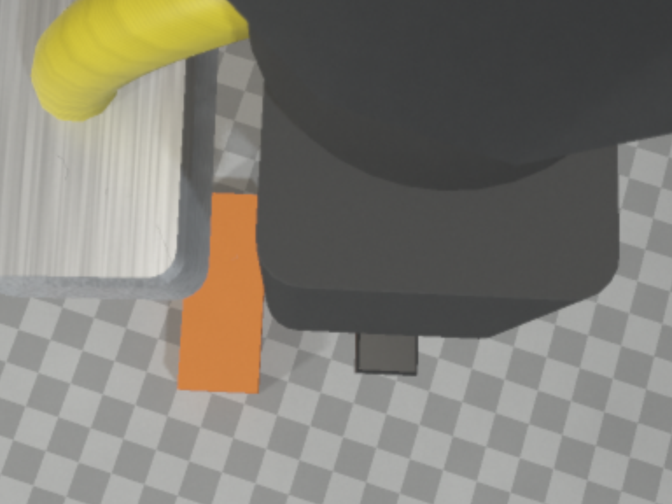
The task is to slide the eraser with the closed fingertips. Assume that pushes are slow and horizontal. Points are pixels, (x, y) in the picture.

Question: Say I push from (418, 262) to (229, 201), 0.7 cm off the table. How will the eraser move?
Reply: It slides, and turns counterclockwise by about 25° (seen from above).
